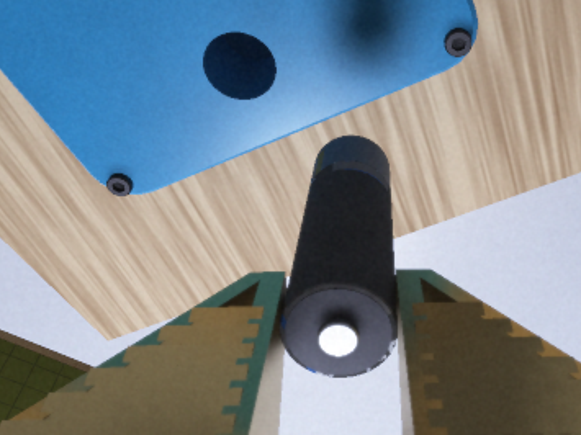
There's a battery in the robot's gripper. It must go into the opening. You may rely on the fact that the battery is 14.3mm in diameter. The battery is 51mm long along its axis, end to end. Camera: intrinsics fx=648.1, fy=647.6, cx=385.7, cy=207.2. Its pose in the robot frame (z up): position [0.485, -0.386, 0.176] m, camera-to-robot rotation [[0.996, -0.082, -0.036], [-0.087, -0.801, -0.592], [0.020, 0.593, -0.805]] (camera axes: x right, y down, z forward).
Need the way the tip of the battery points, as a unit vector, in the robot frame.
[-0.01, -0.17, -0.99]

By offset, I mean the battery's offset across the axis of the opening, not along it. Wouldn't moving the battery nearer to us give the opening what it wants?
Yes

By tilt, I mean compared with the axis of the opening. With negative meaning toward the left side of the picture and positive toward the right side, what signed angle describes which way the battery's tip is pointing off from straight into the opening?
+3°

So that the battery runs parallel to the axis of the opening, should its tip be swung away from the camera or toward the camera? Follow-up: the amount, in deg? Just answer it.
Toward, 9°

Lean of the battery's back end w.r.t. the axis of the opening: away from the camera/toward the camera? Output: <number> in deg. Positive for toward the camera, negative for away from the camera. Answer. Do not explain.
9

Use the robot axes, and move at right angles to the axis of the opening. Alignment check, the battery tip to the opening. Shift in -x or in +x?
-x

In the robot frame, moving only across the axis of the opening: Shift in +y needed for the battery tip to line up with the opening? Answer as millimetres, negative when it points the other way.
14

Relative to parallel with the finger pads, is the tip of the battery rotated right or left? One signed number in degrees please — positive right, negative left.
1

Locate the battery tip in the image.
(352, 170)

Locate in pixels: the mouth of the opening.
(239, 67)

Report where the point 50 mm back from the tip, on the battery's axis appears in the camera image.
(338, 333)

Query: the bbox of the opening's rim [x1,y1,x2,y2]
[202, 31, 276, 99]

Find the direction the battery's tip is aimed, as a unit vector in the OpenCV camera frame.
[-0.02, -0.45, 0.89]

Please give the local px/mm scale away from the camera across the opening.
4.5

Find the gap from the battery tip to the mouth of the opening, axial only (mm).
21 mm

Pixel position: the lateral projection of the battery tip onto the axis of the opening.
(220, 115)

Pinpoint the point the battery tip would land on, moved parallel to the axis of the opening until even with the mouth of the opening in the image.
(354, 117)
